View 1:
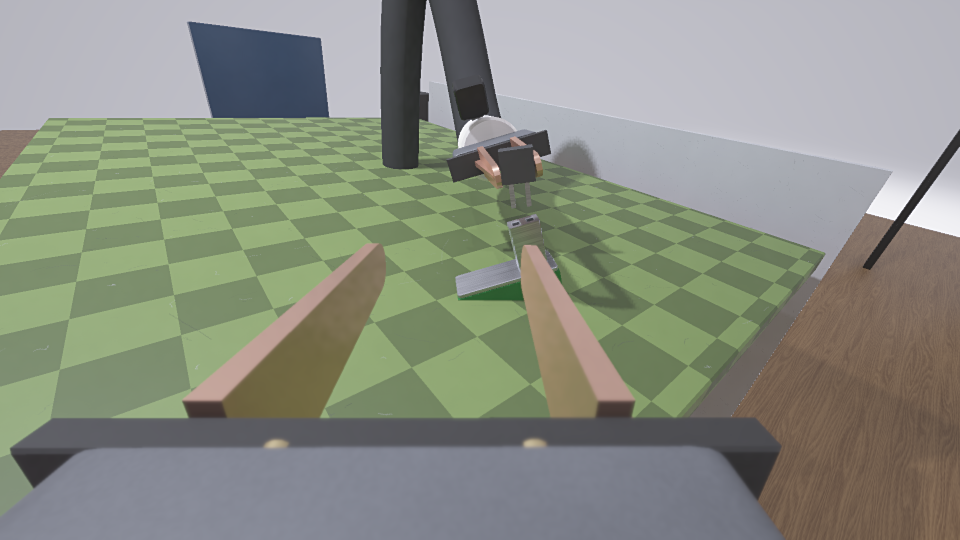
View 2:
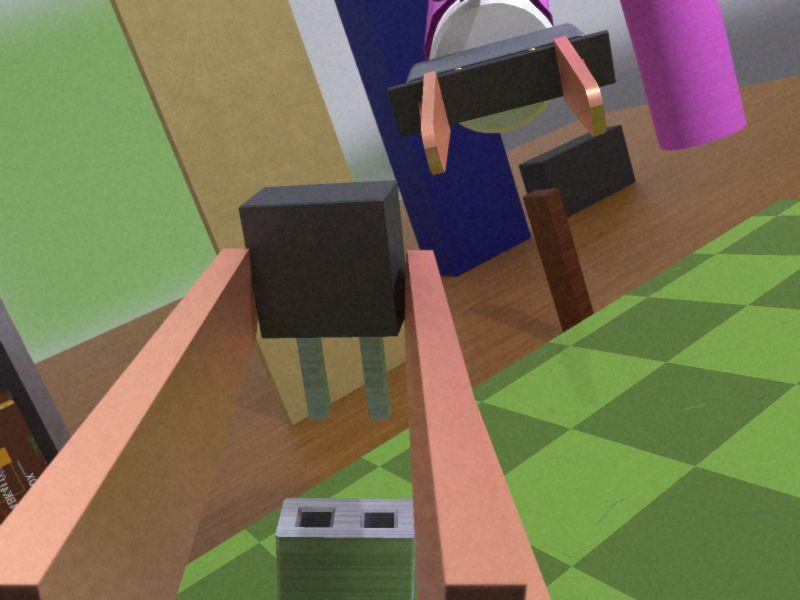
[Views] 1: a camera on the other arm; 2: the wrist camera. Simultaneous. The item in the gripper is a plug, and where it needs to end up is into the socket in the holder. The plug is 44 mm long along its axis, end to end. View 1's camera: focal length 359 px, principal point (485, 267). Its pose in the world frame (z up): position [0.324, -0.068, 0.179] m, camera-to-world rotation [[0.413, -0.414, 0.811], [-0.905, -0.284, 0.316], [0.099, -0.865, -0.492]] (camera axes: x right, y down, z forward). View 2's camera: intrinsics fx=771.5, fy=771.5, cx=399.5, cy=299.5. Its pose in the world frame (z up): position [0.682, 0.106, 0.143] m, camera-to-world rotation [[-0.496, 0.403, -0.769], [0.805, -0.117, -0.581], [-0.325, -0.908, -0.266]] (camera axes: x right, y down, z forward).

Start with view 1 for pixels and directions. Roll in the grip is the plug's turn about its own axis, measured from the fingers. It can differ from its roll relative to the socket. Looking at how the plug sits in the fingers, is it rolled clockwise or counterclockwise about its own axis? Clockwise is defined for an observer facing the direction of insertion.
clockwise
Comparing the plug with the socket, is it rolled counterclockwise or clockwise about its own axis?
clockwise
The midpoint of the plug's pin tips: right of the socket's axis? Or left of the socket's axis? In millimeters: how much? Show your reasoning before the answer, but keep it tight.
Tip at (521, 206), socket at (522, 221)
Gap along the axis ≈ 16.9 mm
Pushed straight in, it lands at (525, 225)
Its miss has a component of 1.5 px right
Scale that way ≈ 1.24 px/mm
Offset = 1.5 / 1.24 = 1.2 mm
Answer: right, 1.2 mm
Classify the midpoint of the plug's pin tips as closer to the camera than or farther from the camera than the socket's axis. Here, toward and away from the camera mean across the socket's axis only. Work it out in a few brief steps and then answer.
View 1: tip at (521, 206), socket at (522, 221)
View 2: tip at (350, 414), socket at (347, 517)
Let g be the gap along the axis, d the offset away from view 1's camera, and s the offset to the right in view 1
s ≈ 1.2 mm
In view 1 it looks 11.3 mm out along the axis: 0.9 g + 0.43 d = 11.3
In view 2 it looks 19.2 mm out along the axis: 0.85 g - 0.52 d + 0.1 s = 19.2
Solving: g = 16.9 mm, d = -9.1 mm
Answer: closer
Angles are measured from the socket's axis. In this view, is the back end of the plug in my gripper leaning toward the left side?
No
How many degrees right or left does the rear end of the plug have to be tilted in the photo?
6° left.
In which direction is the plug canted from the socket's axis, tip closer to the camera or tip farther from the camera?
closer
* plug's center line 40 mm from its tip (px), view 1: (515, 153)
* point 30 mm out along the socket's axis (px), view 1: (515, 187)
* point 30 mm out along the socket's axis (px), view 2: (347, 368)
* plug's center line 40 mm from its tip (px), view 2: (322, 215)
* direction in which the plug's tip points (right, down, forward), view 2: [0.09, 0.92, 0.37]
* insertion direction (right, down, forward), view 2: [-0.02, 0.96, 0.28]
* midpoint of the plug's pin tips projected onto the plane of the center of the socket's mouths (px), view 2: (350, 491)
